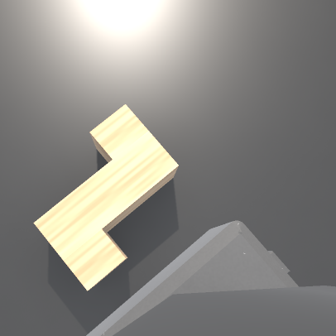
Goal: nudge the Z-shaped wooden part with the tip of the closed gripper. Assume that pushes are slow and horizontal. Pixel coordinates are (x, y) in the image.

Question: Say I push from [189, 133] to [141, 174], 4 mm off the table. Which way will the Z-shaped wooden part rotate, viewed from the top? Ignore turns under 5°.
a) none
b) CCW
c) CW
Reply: a
